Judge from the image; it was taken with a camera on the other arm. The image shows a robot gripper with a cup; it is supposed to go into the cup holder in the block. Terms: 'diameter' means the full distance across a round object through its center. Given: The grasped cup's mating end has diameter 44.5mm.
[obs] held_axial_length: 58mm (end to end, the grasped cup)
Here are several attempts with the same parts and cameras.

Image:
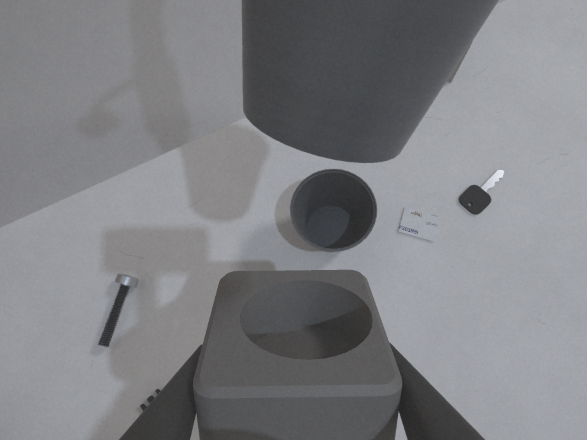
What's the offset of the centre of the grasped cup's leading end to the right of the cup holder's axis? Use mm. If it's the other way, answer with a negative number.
4.4

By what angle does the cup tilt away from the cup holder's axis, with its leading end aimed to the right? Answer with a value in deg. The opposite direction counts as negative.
-14.0

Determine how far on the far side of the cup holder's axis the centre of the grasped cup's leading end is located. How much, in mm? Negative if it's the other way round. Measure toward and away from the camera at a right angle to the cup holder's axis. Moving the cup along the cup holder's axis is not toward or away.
-10.9

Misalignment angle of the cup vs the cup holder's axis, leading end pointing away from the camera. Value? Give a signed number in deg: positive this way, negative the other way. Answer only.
10.3

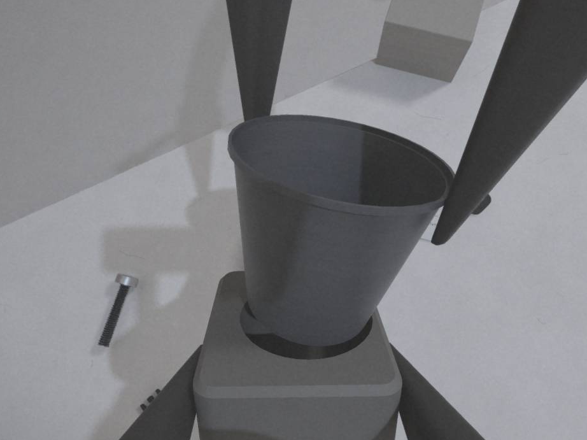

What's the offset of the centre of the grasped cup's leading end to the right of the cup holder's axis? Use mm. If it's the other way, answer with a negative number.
0.7

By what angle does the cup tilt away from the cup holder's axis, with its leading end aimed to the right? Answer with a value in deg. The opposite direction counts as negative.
-9.6

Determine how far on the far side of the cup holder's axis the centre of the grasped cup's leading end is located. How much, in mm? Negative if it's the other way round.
2.6

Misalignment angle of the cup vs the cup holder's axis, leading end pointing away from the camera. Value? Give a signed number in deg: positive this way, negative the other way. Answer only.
7.1

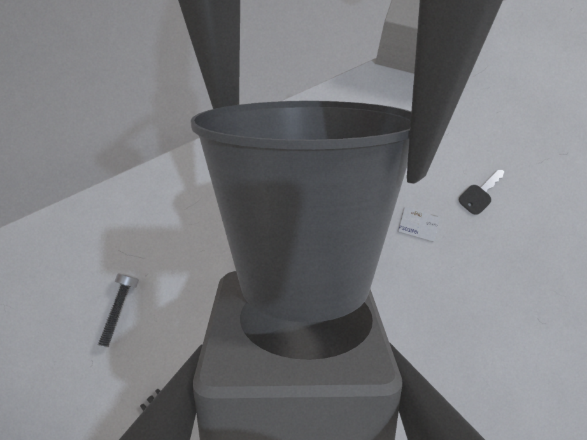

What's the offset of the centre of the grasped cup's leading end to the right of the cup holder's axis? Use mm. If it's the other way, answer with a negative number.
-0.5

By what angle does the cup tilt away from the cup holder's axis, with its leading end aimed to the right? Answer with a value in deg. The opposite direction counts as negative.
-0.1

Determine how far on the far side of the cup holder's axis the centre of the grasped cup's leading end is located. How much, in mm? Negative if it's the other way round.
-0.6

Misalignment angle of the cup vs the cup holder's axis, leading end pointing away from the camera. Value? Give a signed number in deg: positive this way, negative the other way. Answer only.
0.0

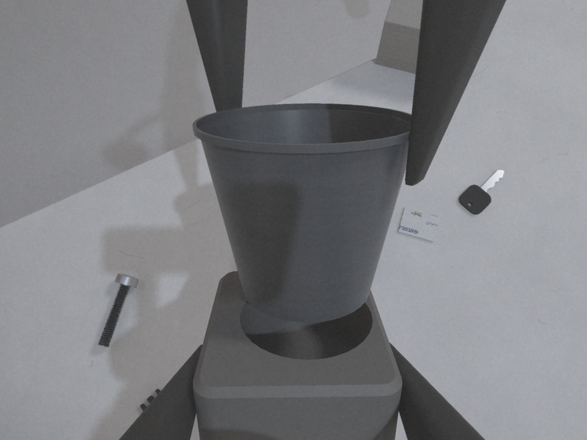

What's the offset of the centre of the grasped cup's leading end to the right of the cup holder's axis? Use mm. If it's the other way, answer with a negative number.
-0.1

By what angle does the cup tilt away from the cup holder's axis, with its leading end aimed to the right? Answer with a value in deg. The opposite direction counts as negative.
0.3

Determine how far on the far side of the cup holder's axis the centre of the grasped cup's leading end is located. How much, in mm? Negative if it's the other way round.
1.0

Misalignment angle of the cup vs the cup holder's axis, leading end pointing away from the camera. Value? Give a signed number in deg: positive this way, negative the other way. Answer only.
0.2

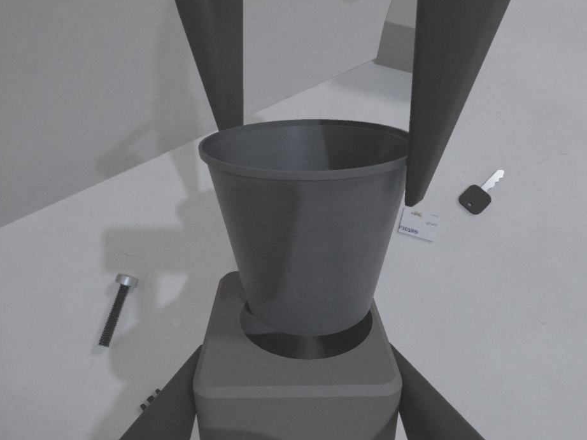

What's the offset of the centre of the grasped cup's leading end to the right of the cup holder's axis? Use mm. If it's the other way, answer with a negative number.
1.1

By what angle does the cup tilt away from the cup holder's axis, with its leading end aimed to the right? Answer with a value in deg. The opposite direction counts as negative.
0.8

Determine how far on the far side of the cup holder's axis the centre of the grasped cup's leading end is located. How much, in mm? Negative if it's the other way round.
3.1

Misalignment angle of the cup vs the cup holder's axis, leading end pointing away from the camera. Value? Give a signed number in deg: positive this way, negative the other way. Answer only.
0.9

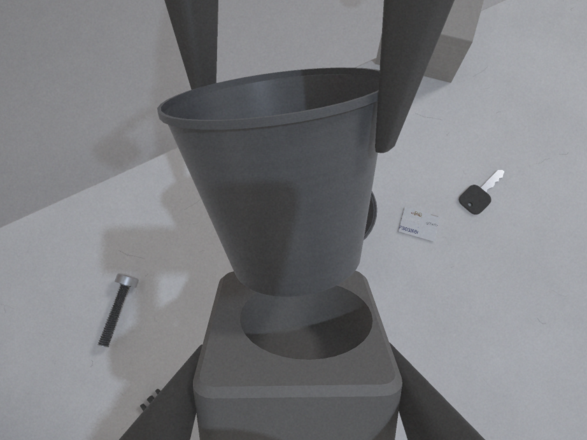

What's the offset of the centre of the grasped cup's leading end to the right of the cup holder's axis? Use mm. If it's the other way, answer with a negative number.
-3.4

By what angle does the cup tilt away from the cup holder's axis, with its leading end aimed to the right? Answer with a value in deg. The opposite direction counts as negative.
6.2

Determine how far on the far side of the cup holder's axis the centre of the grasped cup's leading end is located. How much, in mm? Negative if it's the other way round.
3.5

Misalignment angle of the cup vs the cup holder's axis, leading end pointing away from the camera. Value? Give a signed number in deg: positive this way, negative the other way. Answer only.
4.3

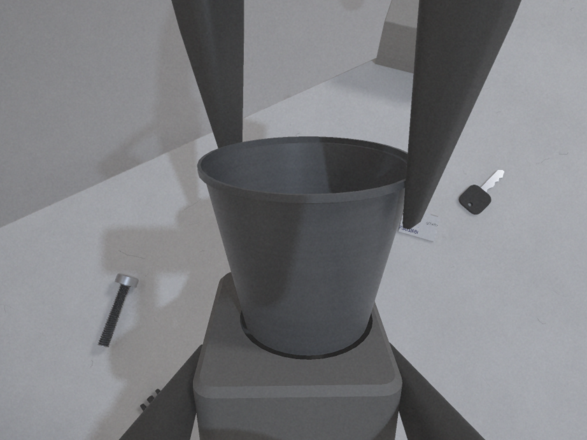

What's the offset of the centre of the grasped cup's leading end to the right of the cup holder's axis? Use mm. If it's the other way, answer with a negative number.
0.0

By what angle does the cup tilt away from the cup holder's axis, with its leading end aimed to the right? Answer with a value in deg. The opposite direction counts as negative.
0.0

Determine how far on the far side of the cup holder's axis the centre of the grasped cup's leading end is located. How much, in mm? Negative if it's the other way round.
0.0

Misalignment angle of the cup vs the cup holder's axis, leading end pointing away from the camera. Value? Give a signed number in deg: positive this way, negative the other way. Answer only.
0.0

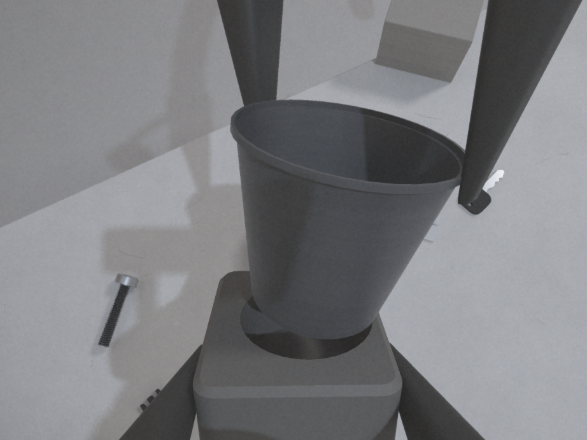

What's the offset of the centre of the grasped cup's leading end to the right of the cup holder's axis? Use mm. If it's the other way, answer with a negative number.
3.0

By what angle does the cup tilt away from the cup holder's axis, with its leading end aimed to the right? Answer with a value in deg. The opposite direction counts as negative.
-9.0

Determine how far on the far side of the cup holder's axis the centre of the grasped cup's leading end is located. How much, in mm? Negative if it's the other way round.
-1.6

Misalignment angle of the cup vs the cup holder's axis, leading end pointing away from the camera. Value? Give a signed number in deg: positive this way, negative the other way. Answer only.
6.1
